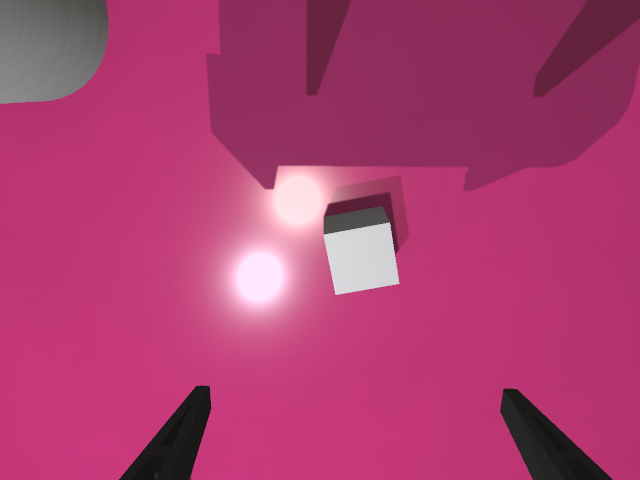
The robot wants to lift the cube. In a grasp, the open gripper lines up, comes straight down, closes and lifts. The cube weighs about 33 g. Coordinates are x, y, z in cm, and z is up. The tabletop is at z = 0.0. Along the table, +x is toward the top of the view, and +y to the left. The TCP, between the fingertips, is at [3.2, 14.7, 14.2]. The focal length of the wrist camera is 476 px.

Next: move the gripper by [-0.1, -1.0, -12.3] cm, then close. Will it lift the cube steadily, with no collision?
Yes

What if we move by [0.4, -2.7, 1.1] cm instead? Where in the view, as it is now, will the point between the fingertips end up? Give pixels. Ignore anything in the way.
[459, 411]
